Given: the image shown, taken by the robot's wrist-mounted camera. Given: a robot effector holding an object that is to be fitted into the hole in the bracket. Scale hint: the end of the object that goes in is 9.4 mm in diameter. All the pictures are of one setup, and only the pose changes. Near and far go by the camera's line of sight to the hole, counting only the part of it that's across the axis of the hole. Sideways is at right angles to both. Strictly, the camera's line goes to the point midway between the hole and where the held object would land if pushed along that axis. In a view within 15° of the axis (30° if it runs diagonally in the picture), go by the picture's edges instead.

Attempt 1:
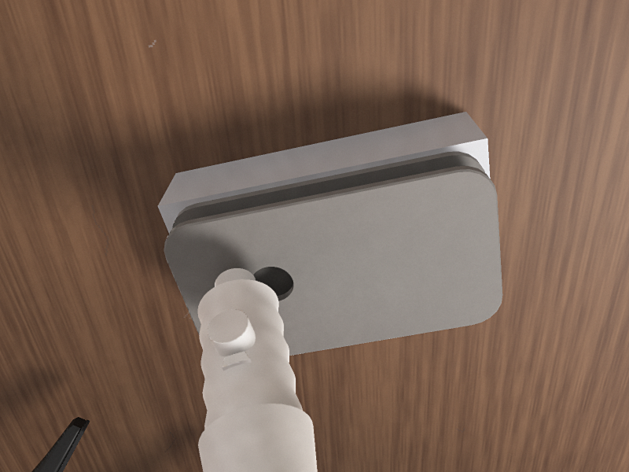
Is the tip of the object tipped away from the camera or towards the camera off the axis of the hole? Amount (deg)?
towards, 7 deg
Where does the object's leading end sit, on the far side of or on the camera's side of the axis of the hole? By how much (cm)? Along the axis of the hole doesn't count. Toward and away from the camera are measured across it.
camera's side, 0.11 cm
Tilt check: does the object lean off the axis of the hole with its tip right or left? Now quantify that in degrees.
left, 14 deg
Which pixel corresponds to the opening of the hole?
(272, 284)
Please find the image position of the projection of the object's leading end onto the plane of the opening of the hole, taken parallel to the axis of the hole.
(236, 275)

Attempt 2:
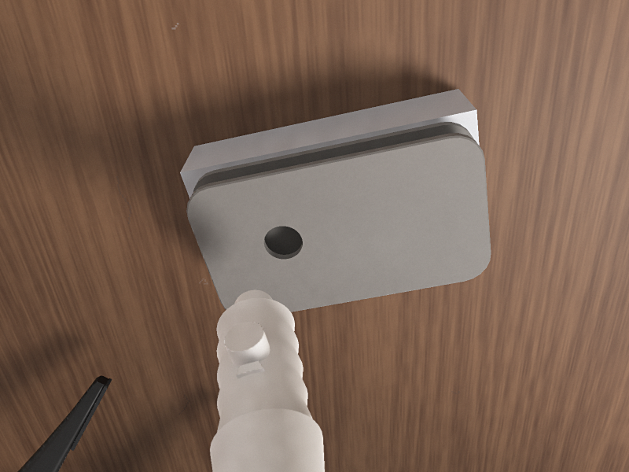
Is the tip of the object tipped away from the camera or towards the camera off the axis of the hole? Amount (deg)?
towards, 1 deg
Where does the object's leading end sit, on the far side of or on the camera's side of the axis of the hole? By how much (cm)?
far side, 0.67 cm
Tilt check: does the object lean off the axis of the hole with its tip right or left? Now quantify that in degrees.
left, 9 deg
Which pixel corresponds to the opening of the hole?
(283, 242)
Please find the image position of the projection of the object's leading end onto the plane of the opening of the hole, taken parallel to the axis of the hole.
(260, 261)

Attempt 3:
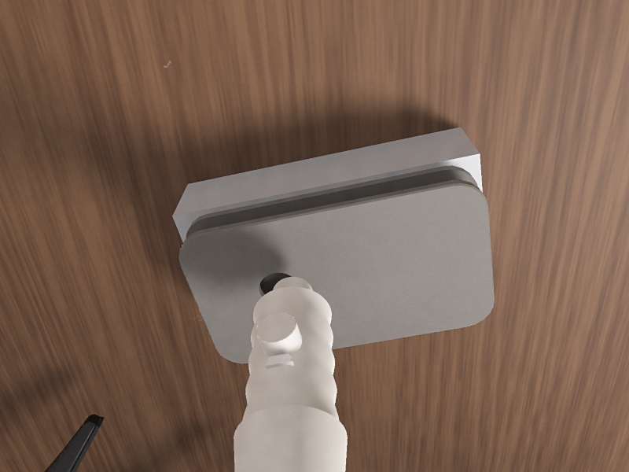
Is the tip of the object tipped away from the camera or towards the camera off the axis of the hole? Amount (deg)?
towards, 5 deg
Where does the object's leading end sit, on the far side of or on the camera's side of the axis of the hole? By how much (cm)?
camera's side, 0.56 cm
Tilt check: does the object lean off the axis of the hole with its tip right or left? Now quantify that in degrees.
left, 2 deg
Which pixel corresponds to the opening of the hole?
(279, 289)
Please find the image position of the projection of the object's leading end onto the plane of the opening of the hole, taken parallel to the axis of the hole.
(293, 272)

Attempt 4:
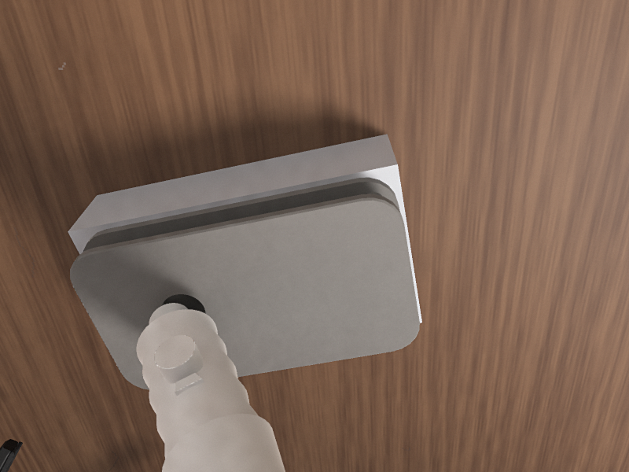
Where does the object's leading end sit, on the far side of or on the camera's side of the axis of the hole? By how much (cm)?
far side, 0.14 cm
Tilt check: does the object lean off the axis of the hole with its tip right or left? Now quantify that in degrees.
left, 24 deg
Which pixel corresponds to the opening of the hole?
(183, 311)
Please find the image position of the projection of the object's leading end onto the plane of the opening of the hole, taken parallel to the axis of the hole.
(171, 313)

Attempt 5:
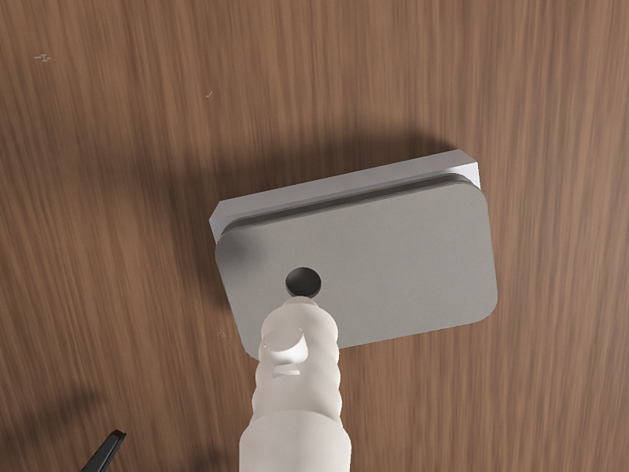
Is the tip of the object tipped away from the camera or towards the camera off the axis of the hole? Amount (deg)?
towards, 10 deg
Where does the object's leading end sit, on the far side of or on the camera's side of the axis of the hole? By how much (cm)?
camera's side, 0.28 cm
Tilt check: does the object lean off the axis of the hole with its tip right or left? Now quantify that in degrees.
0 deg
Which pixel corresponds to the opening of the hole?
(303, 283)
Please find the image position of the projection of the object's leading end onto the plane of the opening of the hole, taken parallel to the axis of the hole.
(302, 274)

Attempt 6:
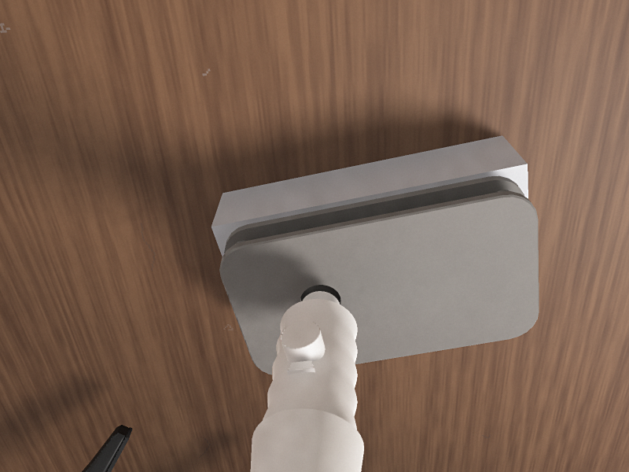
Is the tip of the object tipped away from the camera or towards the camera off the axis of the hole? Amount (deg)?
towards, 1 deg
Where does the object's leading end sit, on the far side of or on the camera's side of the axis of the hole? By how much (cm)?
camera's side, 0.21 cm
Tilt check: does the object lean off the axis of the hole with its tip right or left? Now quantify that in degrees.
right, 4 deg
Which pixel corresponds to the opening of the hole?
(320, 301)
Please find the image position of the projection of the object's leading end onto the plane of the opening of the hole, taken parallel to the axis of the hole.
(320, 294)

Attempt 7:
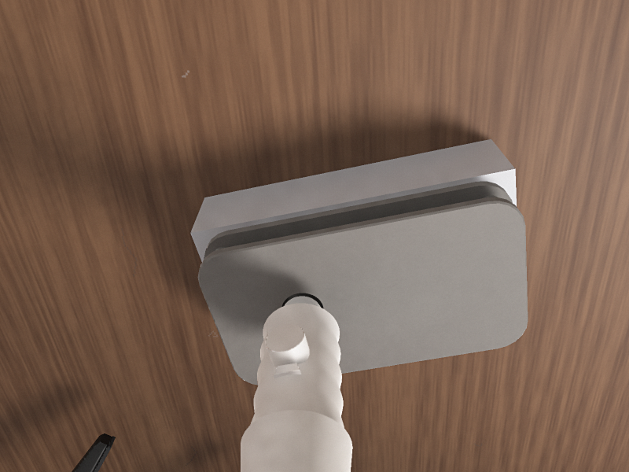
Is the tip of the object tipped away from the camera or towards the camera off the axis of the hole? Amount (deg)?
0 deg
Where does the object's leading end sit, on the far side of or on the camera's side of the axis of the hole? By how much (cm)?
far side, 0.02 cm
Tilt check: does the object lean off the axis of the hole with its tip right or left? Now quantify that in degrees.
0 deg
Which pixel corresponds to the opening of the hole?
(302, 310)
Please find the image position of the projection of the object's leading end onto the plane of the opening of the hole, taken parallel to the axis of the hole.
(302, 310)

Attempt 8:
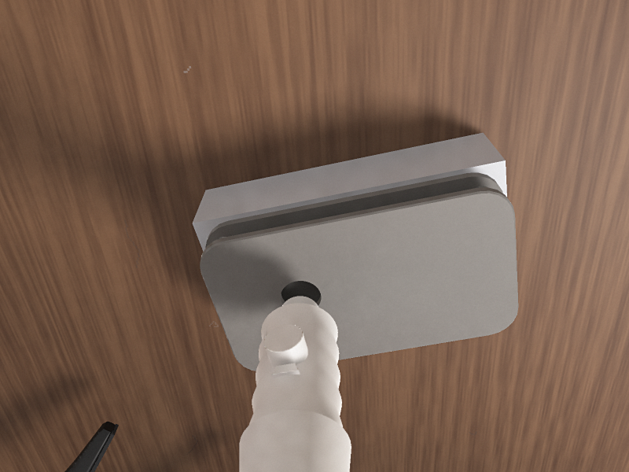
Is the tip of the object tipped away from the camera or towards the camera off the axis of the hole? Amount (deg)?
0 deg
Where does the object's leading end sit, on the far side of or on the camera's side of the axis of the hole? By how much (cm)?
0.00 cm
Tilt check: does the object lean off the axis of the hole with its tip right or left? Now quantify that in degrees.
0 deg
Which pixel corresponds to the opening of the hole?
(300, 297)
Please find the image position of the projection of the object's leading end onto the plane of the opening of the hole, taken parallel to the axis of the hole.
(300, 297)
